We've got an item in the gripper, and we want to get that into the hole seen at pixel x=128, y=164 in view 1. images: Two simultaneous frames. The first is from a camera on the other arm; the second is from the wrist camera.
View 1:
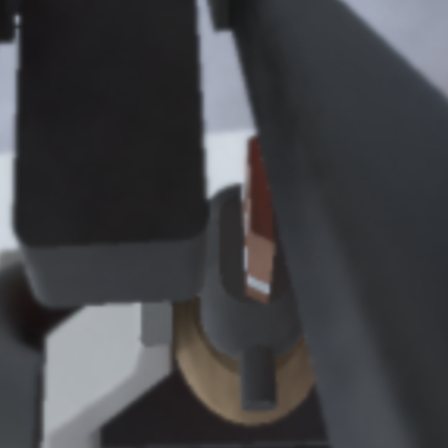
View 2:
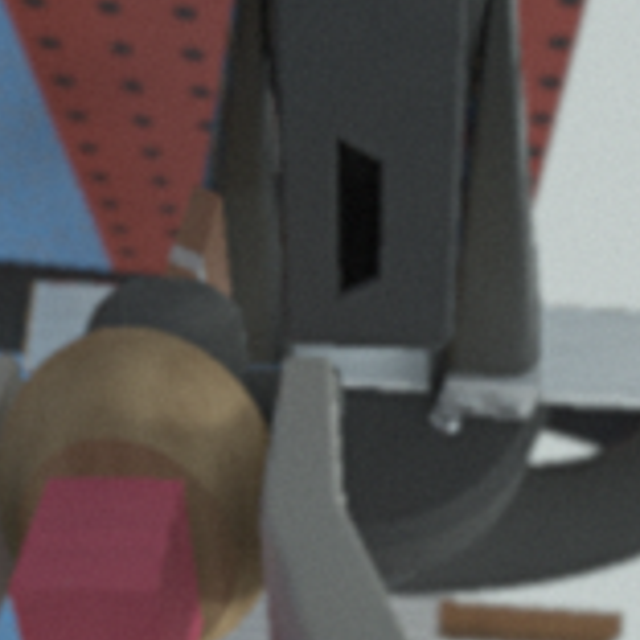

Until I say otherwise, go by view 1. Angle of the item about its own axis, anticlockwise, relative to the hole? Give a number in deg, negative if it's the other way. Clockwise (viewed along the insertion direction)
2
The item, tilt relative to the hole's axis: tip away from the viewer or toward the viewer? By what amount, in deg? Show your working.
Tip at (259,184)
50 mm back along its center line: (248,319)
If it were straight, that would be at (242,299)
The difference has a component of 20.7 px toward the viewer
At about 6.35 px/mm, that's 20.7 / 6.35 = 3.3 mm
Its back end leans asin(3.3 / 50) = 4° that way, so its tip points away from the viewer
So: away, 4°
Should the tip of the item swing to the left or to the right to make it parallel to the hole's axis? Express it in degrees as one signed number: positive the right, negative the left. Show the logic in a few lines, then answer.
Tip at (259,184)
50 mm back along its center line: (248,319)
If it were straight, that would be at (242,299)
The difference has a component of 5.5 px to the right
At about 6.26 px/mm, that's 5.5 / 6.26 = 0.9 mm
Its back end leans asin(0.9 / 50) = 1° that way, so its tip points to the left
So: 1
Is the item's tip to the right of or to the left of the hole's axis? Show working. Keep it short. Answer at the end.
Tip at (259,184), hole at (128,164)
Gap along the axis ≈ 0.7 mm
Pushed straight in, it lands at (259,182)
Its miss has a component of 132.0 px to the right
Scale that way ≈ 8.02 px/mm
Offset = 132.0 / 8.02 = 16.5 mm
So: right
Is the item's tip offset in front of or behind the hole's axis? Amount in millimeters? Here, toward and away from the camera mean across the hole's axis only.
in front, 2.0 mm
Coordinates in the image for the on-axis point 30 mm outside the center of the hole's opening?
(136,243)
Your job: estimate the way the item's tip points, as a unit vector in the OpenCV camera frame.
[0.02, -0.59, -0.81]
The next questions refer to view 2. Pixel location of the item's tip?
(213,244)
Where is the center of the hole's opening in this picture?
(357,221)
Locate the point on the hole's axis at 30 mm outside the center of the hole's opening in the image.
(341,368)
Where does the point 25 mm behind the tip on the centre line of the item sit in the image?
(176,378)
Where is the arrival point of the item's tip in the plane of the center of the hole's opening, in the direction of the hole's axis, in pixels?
(214,241)
